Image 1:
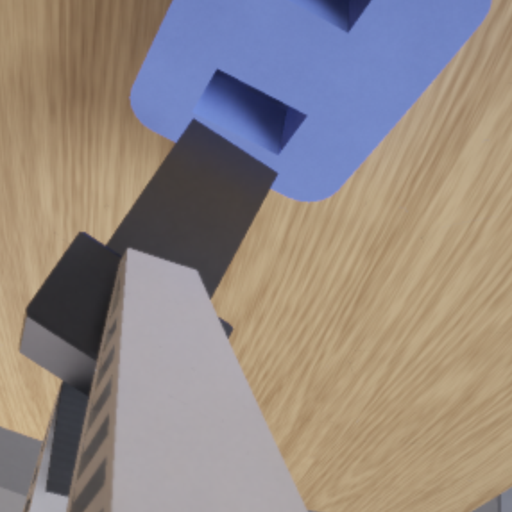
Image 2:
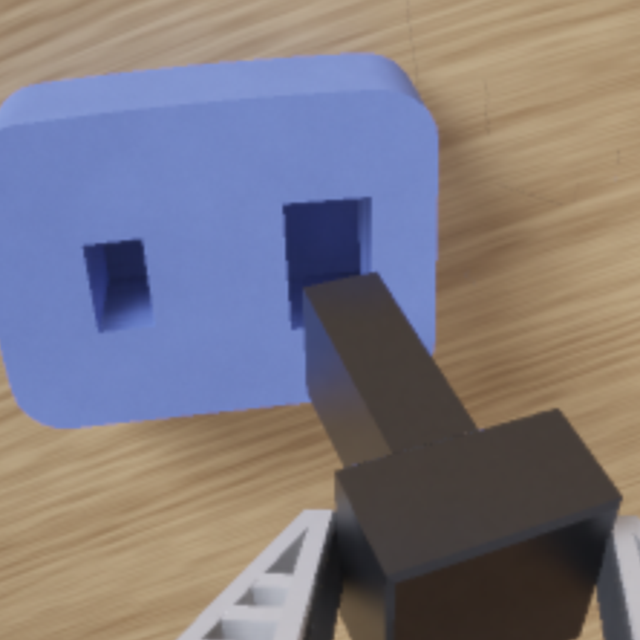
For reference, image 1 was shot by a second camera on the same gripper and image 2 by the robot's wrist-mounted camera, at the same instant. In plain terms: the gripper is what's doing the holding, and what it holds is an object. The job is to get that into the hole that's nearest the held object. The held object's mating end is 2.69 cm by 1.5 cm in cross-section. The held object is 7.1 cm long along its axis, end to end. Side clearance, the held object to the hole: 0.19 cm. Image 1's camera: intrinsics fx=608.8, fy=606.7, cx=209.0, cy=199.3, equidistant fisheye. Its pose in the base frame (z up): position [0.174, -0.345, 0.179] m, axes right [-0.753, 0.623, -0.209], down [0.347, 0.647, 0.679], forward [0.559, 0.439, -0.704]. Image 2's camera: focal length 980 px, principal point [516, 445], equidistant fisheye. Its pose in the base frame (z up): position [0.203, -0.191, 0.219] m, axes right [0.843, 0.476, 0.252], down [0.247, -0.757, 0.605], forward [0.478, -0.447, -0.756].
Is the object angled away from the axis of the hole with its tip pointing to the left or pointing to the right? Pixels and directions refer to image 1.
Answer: right

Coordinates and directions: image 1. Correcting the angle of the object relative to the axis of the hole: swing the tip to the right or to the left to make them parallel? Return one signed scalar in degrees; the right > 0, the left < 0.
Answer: -11.9

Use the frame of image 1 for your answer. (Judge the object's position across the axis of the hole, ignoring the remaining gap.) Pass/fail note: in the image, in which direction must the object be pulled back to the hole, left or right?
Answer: Right

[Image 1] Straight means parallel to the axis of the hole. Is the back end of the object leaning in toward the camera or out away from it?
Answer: away

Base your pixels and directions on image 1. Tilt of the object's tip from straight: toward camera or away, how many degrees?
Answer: Toward, 11.1°

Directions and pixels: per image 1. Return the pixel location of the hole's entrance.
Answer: [248, 113]

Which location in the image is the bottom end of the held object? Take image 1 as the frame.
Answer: [226, 159]

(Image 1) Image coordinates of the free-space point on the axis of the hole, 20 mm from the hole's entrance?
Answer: [237, 154]

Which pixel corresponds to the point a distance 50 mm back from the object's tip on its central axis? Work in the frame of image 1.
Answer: [135, 306]

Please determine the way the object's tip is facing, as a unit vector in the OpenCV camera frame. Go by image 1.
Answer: [0.43, -0.72, 0.54]

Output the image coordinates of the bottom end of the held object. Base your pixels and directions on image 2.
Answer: [340, 333]

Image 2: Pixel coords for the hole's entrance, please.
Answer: [329, 265]

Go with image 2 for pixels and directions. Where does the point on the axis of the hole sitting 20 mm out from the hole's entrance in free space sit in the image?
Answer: [338, 310]

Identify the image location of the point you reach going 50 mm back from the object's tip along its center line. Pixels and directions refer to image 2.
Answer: [444, 518]

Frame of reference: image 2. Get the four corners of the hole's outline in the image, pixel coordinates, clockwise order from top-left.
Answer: [282, 204], [371, 196], [373, 322], [291, 329]

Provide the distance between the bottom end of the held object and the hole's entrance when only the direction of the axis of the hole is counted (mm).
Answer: 24.4 mm

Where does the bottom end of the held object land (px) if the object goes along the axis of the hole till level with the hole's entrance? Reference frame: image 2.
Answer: [328, 276]

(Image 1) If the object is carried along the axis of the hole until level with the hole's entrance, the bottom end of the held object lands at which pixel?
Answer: [241, 108]
